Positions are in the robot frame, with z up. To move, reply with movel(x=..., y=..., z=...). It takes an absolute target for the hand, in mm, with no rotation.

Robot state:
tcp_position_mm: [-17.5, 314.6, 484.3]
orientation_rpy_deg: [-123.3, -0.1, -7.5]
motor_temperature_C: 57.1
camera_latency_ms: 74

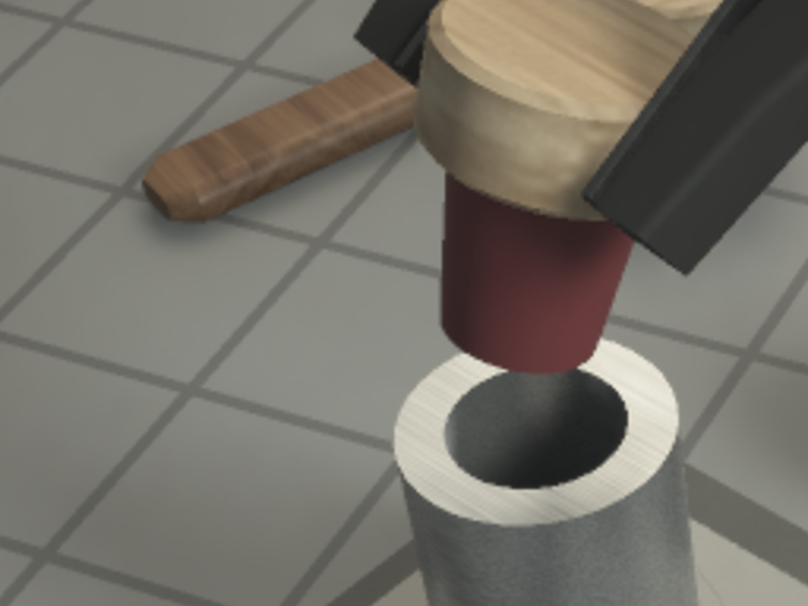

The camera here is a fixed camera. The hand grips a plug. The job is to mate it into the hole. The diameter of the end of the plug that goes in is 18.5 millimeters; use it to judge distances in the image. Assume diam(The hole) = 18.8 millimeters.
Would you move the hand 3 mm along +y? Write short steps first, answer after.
Now at [-17.5, 314.6, 484.3]
Move by [0.0, 3.0, 0.0]
x: -17.5 + 0.0 = -17.5
y: 314.6 + 3.0 = 317.6
z: 484.3 + 0.0 = 484.3
So: movel(x=-17.5, y=317.6, z=484.3)

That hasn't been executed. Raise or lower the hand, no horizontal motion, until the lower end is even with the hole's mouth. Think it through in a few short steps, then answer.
Now at [-17.5, 314.6, 484.3]
Move by [0.0, 0.0, -16.5]
x: -17.5 + 0.0 = -17.5
y: 314.6 + 0.0 = 314.6
z: 484.3 - 16.5 = 467.8
So: movel(x=-17.5, y=314.6, z=467.8)
